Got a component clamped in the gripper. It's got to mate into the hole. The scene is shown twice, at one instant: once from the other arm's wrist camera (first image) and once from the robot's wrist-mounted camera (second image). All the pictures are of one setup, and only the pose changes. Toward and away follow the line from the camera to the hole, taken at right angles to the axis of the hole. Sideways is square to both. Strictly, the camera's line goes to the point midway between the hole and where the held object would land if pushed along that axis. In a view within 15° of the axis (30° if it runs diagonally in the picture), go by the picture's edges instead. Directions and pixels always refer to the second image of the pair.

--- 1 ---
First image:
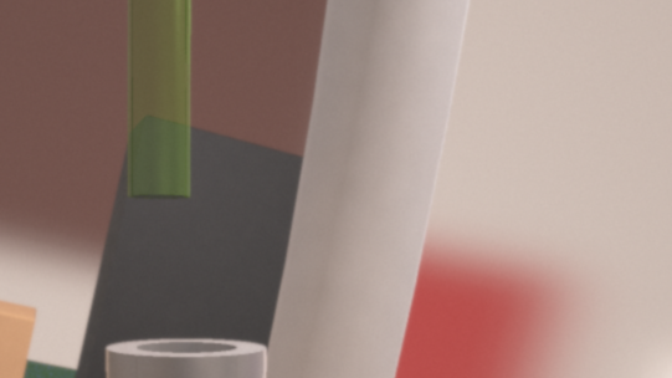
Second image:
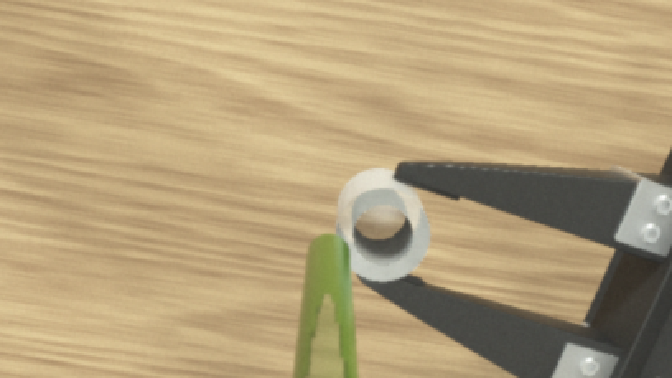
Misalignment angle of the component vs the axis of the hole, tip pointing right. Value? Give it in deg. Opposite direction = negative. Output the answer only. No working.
-0.6
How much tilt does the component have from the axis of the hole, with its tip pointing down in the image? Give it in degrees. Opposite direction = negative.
0.0
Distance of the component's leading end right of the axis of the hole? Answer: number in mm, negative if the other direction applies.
-12.6
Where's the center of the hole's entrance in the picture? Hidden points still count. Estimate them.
[382, 235]
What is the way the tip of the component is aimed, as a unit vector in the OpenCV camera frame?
[0.03, -0.28, 0.96]

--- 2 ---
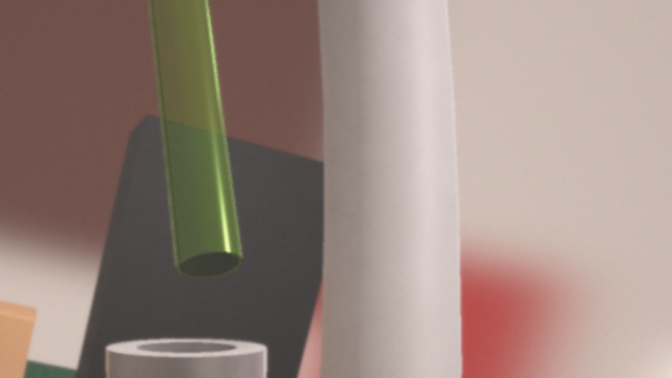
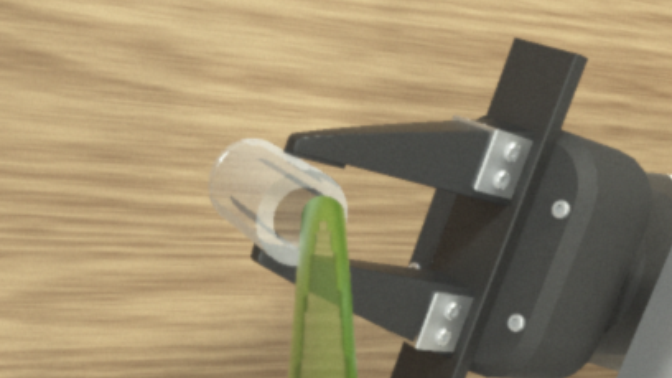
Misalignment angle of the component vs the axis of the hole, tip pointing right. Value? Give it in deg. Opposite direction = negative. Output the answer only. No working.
+24.1
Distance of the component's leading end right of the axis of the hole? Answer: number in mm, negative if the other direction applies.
0.0
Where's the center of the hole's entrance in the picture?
[302, 218]
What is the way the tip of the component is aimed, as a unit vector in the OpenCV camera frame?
[0.02, -0.35, 0.94]

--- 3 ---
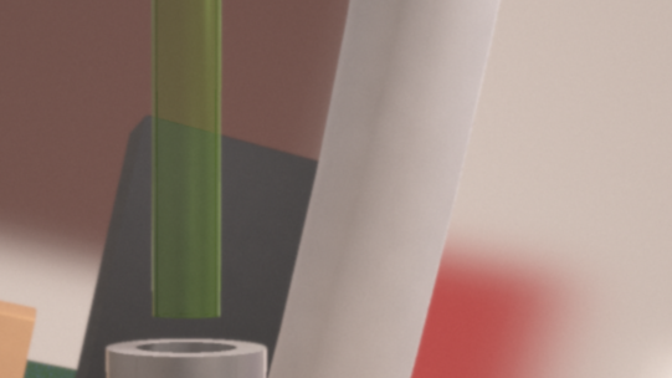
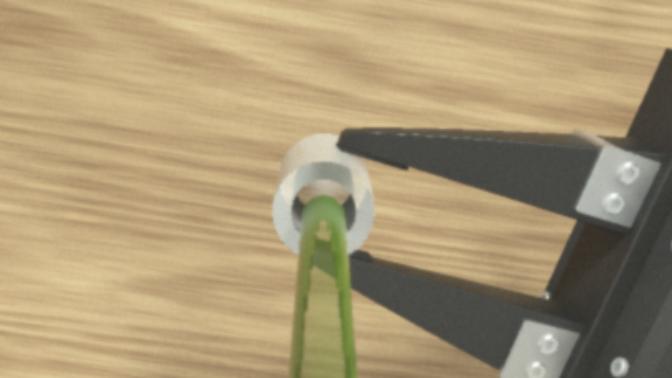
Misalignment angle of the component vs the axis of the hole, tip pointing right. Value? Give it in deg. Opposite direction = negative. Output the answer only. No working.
0.0
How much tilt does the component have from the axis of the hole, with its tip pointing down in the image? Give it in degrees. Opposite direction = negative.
0.0
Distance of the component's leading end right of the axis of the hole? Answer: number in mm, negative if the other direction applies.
0.0
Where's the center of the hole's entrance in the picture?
[323, 212]
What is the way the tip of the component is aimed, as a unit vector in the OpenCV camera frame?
[0.02, -0.35, 0.94]

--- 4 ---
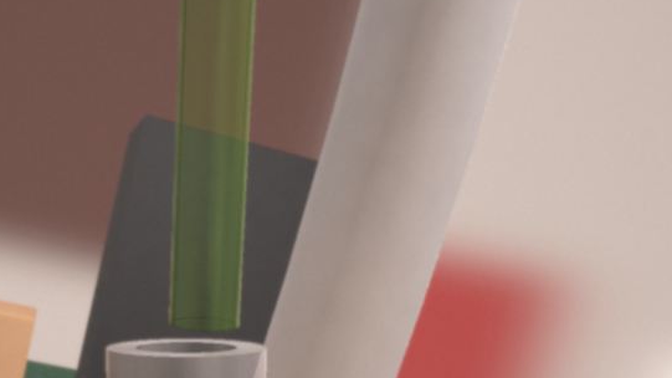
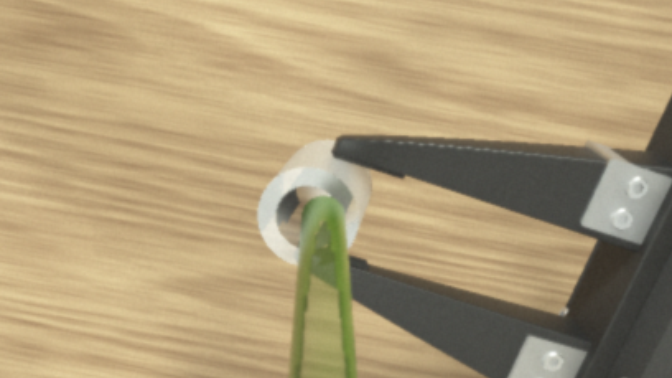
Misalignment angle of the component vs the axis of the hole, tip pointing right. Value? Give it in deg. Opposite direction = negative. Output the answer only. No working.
-6.6
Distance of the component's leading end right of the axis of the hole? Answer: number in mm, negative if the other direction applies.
+2.8
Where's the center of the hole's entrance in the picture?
[307, 218]
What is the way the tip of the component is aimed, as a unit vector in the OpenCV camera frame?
[0.02, -0.35, 0.94]

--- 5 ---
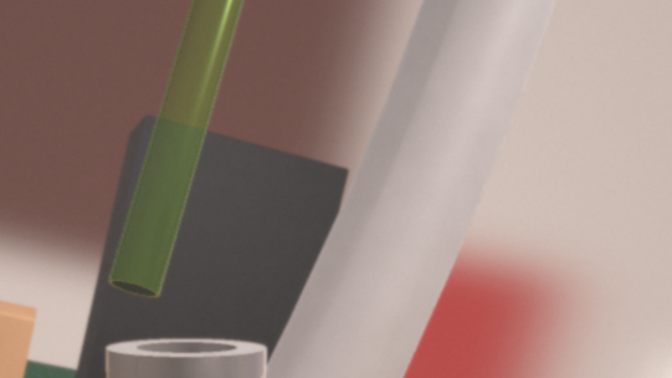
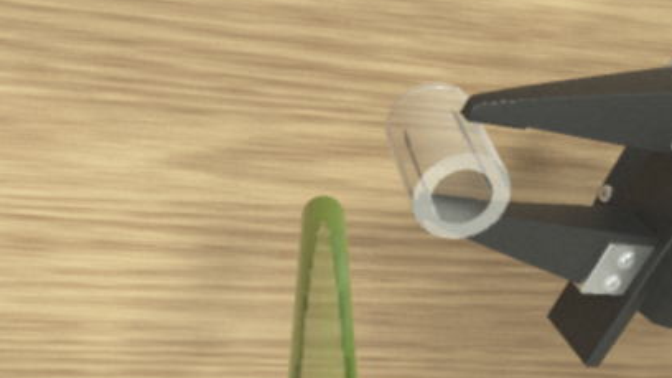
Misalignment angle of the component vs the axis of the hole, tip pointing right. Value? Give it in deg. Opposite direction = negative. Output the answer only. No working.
+1.0
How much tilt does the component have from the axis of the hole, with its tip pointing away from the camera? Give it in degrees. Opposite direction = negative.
+20.9
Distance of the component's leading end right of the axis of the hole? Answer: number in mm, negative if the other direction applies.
-30.1
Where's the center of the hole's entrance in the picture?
[461, 197]
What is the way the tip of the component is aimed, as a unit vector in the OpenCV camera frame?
[0.02, -0.35, 0.94]

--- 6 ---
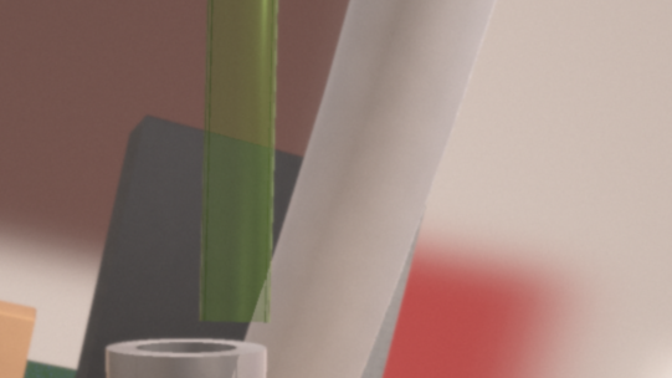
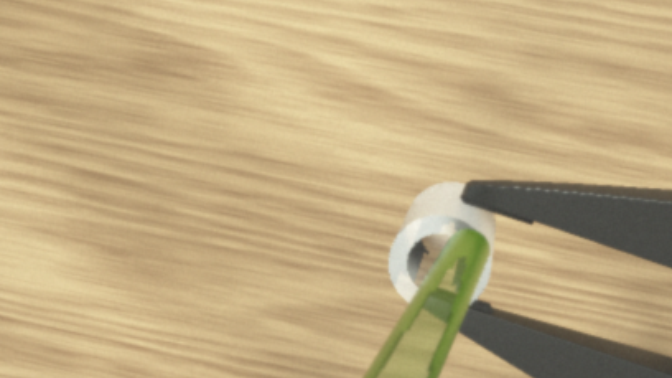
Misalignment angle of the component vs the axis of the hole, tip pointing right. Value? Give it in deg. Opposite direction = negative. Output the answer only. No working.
+3.8
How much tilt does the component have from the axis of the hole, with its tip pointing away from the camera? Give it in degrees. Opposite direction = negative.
+2.0
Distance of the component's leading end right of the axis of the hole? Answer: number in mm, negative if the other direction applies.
+5.2
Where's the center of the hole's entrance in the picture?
[439, 265]
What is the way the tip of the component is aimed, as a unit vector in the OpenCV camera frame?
[0.26, -0.29, 0.92]
